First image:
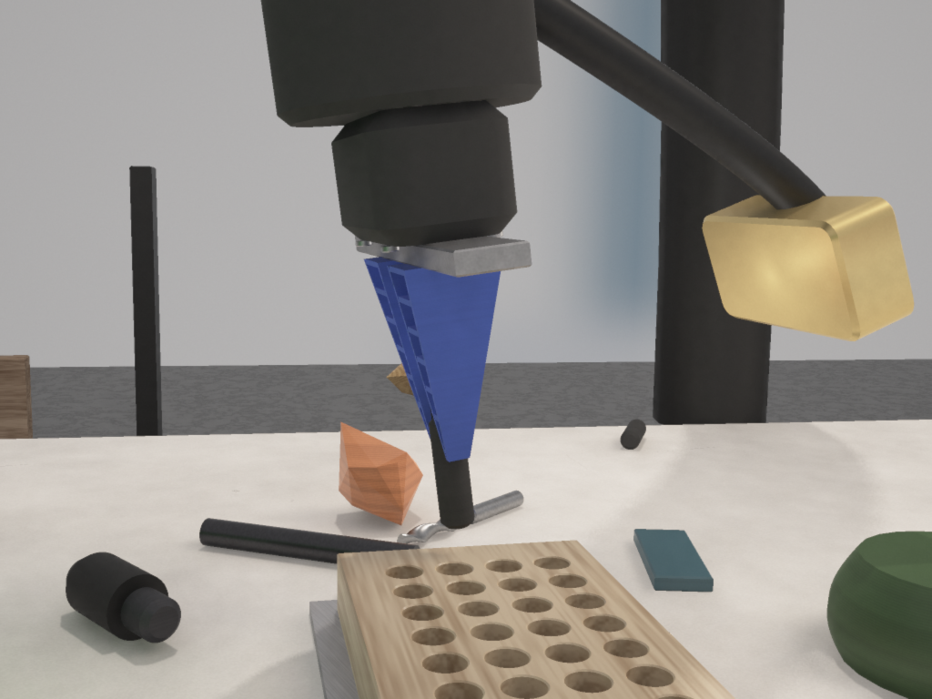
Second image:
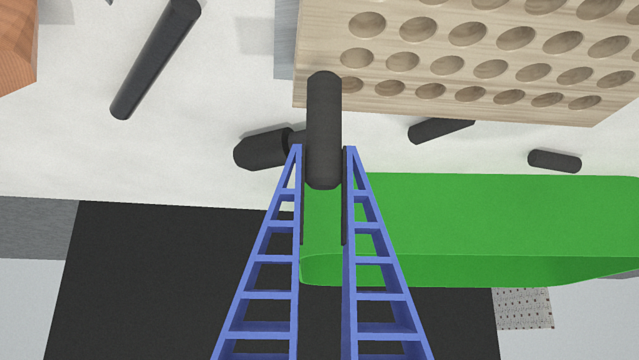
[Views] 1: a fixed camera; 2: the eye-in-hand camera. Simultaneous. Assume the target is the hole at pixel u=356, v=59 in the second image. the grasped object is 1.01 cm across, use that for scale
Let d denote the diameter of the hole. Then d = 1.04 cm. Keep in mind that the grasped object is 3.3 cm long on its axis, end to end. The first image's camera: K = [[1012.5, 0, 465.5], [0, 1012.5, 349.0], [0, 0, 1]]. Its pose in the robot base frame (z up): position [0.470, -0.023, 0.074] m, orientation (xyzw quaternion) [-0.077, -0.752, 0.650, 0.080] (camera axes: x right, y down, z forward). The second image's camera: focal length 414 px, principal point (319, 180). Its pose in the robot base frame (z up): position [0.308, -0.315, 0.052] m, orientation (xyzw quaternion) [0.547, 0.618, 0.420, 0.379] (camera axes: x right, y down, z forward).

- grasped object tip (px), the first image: (458, 525)
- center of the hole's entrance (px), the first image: (454, 568)
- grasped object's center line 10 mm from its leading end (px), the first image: (454, 492)
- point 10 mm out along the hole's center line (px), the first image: (454, 534)
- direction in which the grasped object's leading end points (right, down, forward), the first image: [0.11, 0.98, 0.18]
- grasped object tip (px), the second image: (324, 76)
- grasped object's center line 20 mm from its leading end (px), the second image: (323, 141)
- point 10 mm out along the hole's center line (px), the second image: (357, 87)
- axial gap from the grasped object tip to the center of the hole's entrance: 9.2 mm
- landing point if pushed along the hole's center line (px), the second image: (324, 49)
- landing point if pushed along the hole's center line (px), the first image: (457, 555)

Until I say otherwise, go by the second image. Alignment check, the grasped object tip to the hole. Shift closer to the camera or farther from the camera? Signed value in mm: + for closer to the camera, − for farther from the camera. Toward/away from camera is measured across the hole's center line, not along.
-4.9

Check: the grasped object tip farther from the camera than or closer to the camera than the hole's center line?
closer

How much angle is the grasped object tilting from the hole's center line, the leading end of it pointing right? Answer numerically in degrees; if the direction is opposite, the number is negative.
+1

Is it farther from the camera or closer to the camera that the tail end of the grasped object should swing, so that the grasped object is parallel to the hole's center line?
closer

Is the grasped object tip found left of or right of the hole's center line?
left

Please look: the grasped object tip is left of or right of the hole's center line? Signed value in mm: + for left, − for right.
+9.6

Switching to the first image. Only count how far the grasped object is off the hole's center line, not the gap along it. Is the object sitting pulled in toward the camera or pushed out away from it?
Pushed out away from the camera, 10.8 mm.
